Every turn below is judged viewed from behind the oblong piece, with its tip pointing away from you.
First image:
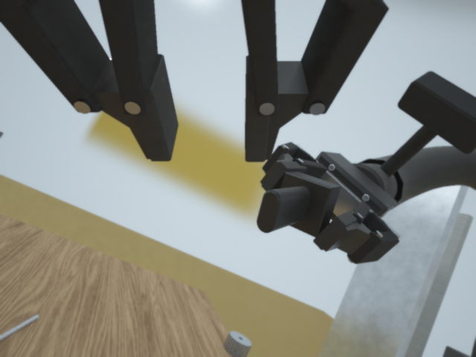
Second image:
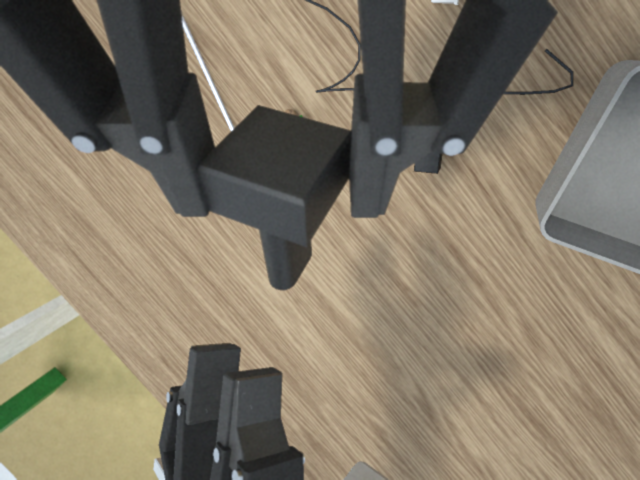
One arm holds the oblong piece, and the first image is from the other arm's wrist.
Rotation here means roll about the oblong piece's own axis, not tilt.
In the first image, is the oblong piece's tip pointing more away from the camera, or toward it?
toward
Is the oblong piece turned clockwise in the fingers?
yes
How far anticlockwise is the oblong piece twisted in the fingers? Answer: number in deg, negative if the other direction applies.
-24.3
